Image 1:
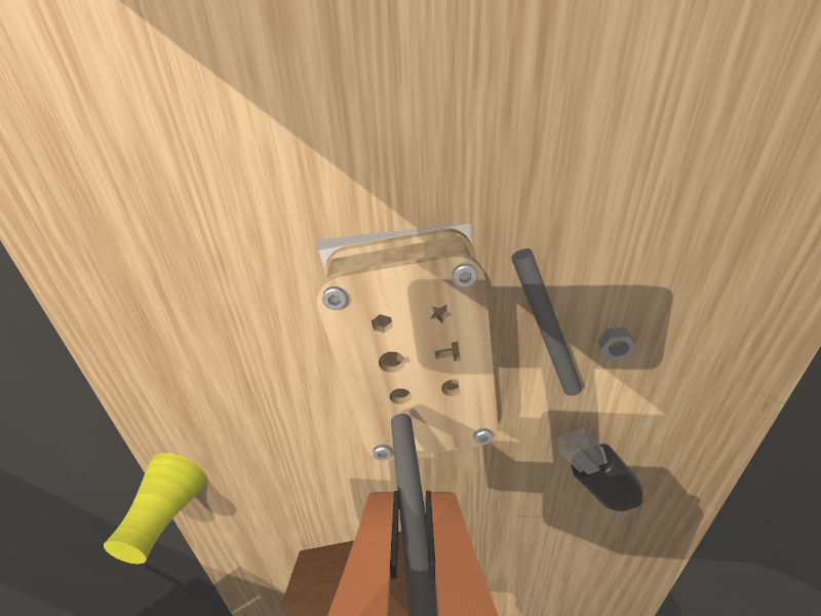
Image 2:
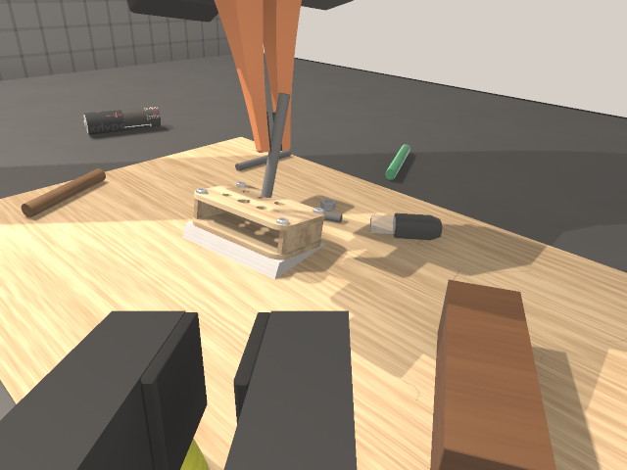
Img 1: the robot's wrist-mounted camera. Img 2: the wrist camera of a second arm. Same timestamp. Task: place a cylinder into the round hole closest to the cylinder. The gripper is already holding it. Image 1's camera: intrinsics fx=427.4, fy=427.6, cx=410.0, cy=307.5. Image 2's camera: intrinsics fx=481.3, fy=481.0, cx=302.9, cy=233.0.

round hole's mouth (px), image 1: (400, 396)
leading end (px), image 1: (401, 420)
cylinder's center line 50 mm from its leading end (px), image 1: (424, 605)
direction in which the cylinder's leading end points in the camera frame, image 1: [-0.11, -0.54, 0.83]
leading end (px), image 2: (266, 196)
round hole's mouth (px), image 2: (262, 207)
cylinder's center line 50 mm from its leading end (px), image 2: (282, 108)
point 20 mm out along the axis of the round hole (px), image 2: (265, 174)
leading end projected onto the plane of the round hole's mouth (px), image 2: (264, 209)
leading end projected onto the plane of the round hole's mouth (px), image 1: (400, 402)
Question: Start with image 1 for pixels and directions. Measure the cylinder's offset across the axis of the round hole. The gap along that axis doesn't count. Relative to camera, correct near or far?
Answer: Near
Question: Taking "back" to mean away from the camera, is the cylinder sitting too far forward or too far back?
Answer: too far back
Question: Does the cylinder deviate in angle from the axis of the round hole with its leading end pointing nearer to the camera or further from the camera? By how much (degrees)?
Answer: nearer, 1°
